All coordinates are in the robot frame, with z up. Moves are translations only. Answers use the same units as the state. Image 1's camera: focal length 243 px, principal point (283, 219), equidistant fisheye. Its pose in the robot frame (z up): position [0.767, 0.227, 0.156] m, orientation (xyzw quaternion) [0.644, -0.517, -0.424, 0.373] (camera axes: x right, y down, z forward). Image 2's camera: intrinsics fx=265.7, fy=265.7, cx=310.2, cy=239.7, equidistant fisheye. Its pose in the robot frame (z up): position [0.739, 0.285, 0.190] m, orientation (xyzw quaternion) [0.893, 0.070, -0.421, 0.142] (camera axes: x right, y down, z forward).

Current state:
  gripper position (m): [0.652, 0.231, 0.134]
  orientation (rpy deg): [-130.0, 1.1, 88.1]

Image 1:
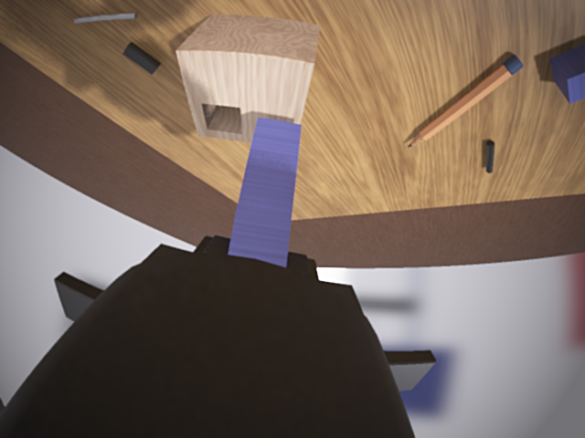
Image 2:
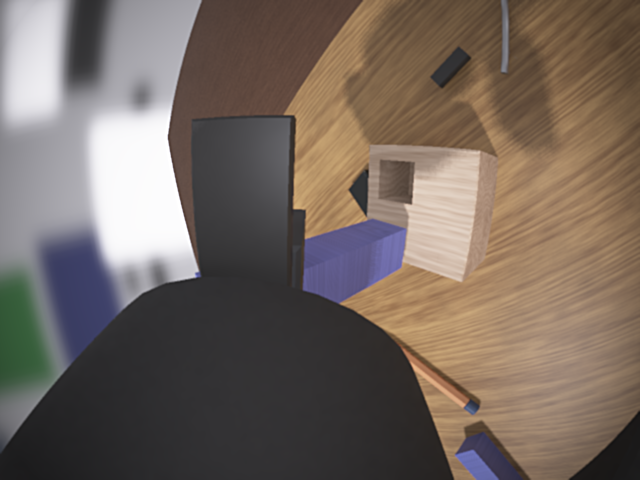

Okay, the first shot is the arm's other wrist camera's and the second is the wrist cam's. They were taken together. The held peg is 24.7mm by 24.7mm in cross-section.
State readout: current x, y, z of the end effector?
[0.652, 0.231, 0.134]
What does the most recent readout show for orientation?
[-130.0, 1.1, 88.1]
